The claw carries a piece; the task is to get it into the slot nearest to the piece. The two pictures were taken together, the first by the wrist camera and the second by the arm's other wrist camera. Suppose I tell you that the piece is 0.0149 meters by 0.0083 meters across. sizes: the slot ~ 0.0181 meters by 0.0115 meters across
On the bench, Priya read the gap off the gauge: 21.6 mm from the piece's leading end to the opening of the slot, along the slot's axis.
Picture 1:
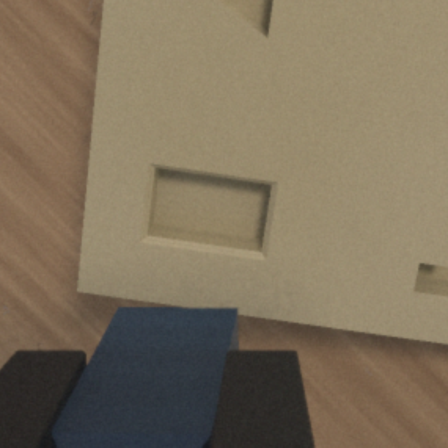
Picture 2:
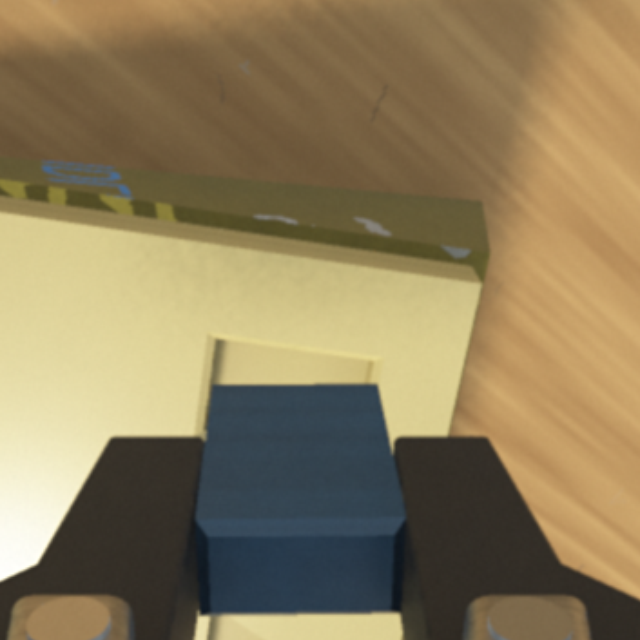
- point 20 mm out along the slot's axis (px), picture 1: (187, 278)
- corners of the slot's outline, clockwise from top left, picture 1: (153, 169), (271, 187), (261, 254), (146, 238)

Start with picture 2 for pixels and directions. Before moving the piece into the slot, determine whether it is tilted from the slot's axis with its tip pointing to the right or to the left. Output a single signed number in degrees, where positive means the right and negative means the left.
-1
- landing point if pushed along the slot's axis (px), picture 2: (294, 342)

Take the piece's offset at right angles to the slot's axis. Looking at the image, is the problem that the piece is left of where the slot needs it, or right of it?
It's right of it.
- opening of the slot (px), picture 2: (287, 399)
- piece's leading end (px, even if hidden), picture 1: (180, 333)
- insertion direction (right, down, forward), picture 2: [-0.01, -0.37, 0.93]
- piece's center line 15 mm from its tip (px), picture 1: (154, 410)
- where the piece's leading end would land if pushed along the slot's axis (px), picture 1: (204, 253)

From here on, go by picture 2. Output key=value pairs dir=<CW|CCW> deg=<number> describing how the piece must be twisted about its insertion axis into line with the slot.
dir=CW deg=9

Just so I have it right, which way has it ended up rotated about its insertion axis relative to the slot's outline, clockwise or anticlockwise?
Anticlockwise
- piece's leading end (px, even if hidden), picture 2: (295, 420)

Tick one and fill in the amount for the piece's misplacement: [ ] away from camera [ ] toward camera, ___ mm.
Toward camera, 7 mm

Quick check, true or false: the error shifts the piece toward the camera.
True
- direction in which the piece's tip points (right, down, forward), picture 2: [-0.02, -0.41, 0.91]
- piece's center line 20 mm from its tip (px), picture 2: (299, 537)
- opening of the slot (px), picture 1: (208, 212)
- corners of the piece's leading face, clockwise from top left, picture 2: (223, 389), (366, 388), (364, 451), (225, 452)

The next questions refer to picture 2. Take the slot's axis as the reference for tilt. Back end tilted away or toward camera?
away

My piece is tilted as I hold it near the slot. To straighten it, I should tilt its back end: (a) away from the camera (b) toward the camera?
b

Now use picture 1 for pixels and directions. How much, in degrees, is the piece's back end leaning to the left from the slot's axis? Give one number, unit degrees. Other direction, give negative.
1

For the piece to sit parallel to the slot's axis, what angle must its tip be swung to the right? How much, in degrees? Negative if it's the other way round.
-1
